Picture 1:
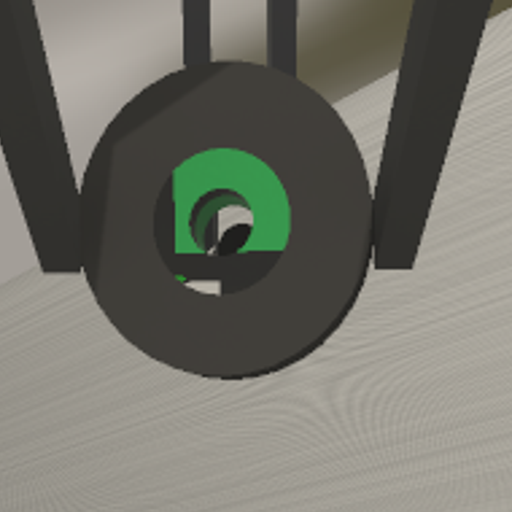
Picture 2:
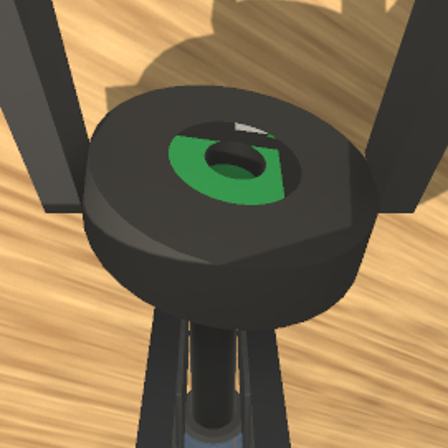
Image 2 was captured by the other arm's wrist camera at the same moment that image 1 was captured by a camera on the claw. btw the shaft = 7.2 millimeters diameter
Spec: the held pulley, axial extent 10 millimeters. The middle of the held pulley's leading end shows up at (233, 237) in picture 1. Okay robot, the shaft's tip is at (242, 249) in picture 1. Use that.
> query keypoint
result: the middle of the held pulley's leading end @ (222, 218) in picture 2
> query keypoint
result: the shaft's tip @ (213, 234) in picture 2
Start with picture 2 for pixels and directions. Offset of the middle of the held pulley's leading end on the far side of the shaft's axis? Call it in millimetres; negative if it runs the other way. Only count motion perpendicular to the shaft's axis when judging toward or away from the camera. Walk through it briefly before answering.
Leading end at (222, 218), shaft at (213, 234)
Gap along the axis ≈ 3.6 mm
Pushed straight on, it lands at (222, 239)
Its miss has a component of 5.6 px to the near side
Scale that way ≈ 4.38 px/mm
Offset = 5.6 / 4.38 = 1.3 mm
Answer: -1.3

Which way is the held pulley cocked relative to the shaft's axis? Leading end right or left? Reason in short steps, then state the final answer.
Leading end at (222, 218)
10 mm back along its center line: (235, 160)
If it were straight, that would be at (223, 156)
The difference has a component of 12.1 px right
At about 7.37 px/mm, that's 12.1 / 7.37 = 1.6 mm
Its tail end leans asin(1.6 / 10) = 9° that way, so its leading end points left
Answer: left

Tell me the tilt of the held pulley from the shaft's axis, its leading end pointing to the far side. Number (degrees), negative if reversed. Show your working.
If it were straight, the held pulley would be seen about 54° from end-on
It's seen about 50° from end-on
Its tail end leans 54 - 50 = 4° to the near side, so its leading end points to the far side
Answer: 4
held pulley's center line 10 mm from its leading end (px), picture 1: (221, 222)
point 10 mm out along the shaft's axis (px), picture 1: (243, 242)
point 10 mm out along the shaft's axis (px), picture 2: (213, 174)
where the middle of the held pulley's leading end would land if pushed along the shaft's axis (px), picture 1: (233, 240)

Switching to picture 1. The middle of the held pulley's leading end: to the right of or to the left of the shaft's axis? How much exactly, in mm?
1.4 mm left
